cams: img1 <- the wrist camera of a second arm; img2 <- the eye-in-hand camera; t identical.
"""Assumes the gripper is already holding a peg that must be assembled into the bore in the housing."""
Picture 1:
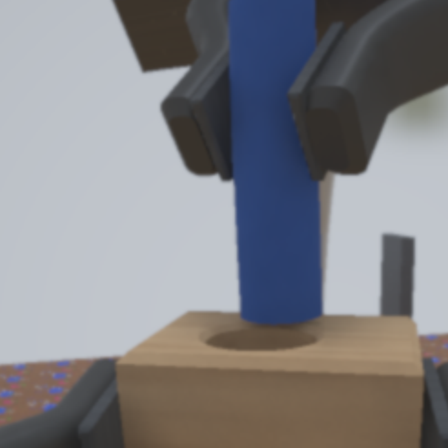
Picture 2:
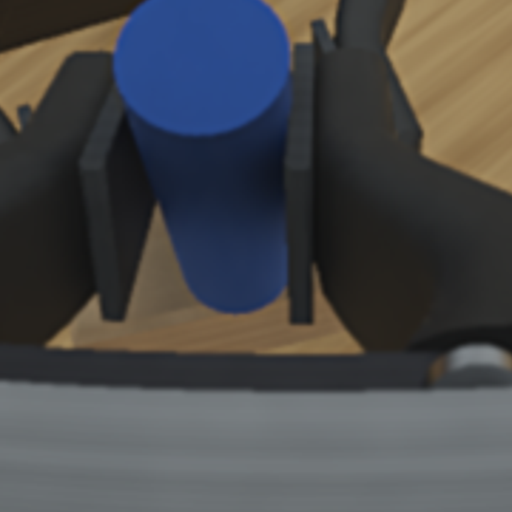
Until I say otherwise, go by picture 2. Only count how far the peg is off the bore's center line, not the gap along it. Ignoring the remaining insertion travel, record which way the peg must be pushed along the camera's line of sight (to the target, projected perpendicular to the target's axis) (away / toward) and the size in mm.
Away, 12 mm
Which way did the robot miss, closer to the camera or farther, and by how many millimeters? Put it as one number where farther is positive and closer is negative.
-12 mm
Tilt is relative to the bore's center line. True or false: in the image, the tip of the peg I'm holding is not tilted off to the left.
False
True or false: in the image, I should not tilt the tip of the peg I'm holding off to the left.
True
